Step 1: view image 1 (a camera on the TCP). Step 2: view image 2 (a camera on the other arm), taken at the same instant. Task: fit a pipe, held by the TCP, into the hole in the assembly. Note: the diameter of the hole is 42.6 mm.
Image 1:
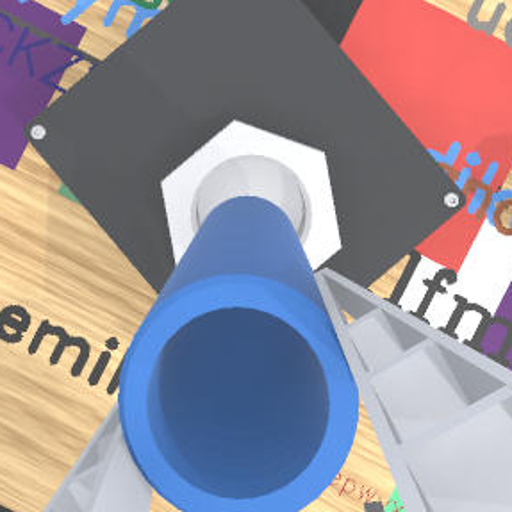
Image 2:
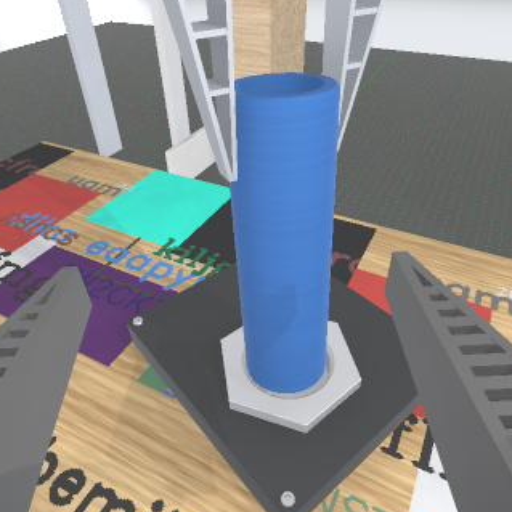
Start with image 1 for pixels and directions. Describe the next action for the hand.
Swing the pipe's tail end 5 deg toward the bottom of the picture, pivoting on its leading end. Move the pipe 9.4 mm toward the top of the picture. Then push it straight in.
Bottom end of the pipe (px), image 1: [247, 246]
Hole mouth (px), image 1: [251, 215]
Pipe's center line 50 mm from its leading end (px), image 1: [245, 280]
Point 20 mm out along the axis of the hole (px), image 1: [252, 228]
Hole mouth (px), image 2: [287, 358]
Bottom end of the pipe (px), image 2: [285, 361]
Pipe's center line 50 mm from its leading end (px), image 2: [283, 275]
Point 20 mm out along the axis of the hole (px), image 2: [288, 331]
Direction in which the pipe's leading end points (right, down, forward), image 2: [0.05, 0.82, 0.57]
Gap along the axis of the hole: 9.7 mm
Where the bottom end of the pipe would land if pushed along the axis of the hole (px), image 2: [285, 373]
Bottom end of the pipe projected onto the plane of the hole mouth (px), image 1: [246, 239]
